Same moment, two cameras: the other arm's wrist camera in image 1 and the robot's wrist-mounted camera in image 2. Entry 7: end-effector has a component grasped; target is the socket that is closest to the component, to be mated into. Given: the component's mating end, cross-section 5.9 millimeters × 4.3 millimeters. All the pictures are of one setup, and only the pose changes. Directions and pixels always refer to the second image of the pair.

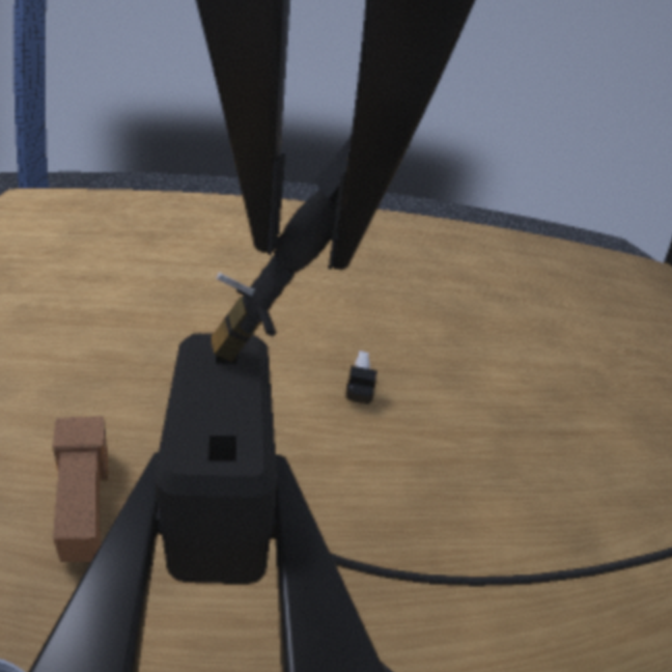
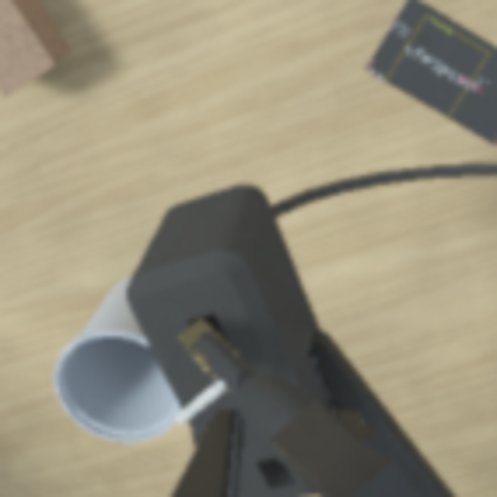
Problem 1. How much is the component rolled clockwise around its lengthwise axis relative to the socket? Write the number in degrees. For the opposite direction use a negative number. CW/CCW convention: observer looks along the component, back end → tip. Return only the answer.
-11

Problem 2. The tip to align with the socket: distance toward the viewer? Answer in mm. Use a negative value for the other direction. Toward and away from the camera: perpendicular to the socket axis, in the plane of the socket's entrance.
0.8

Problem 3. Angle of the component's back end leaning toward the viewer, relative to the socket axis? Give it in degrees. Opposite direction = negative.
22

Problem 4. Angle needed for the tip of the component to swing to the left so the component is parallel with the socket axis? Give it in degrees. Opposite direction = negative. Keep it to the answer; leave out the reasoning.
-24
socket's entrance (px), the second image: [209, 334]

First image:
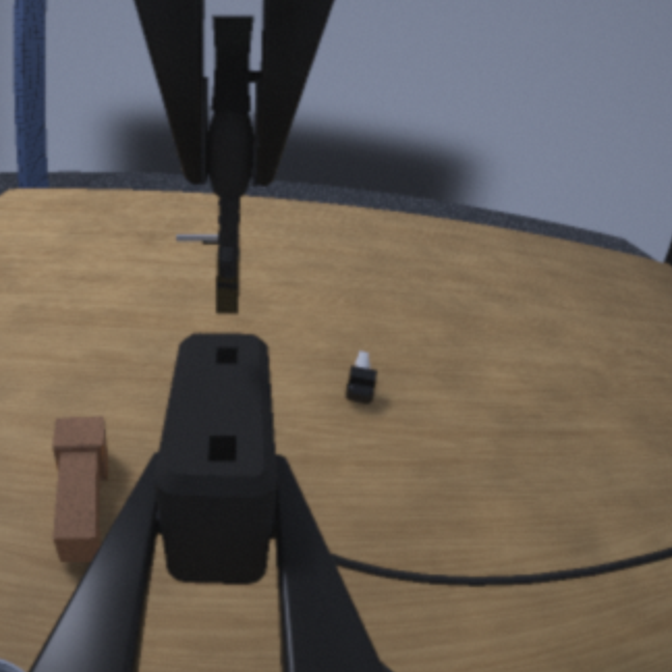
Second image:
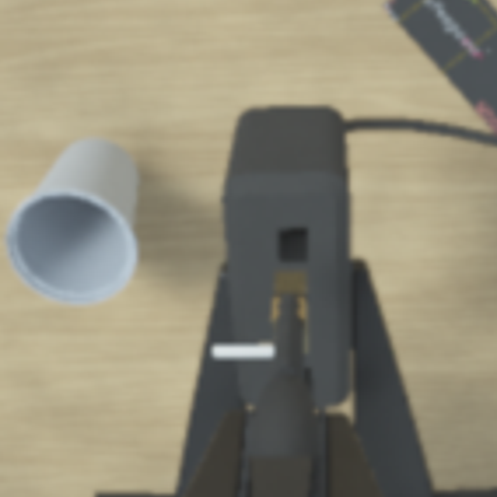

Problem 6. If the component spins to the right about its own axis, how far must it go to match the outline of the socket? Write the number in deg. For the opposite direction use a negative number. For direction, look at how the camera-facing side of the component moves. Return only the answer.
0

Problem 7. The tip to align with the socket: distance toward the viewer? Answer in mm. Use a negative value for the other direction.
0.1

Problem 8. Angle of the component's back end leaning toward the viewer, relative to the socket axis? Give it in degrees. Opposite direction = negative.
0

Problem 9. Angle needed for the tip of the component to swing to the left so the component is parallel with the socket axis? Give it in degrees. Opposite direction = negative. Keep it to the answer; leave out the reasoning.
0
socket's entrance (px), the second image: [293, 245]
